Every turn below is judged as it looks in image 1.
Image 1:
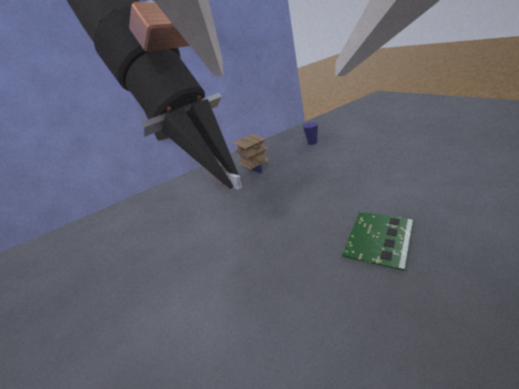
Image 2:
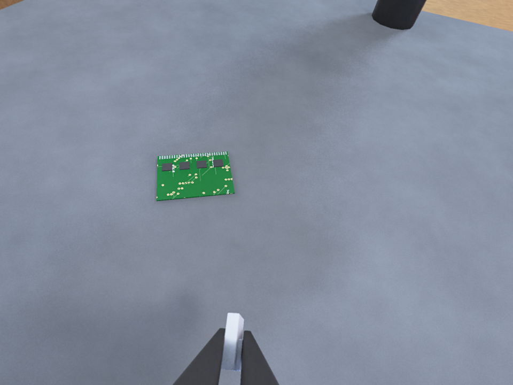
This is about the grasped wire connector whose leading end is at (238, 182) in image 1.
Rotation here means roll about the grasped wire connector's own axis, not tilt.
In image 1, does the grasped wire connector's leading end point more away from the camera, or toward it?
Toward
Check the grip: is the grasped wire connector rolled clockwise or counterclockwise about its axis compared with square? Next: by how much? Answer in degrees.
11 deg clockwise
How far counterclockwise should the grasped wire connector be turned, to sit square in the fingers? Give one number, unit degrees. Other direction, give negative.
+11
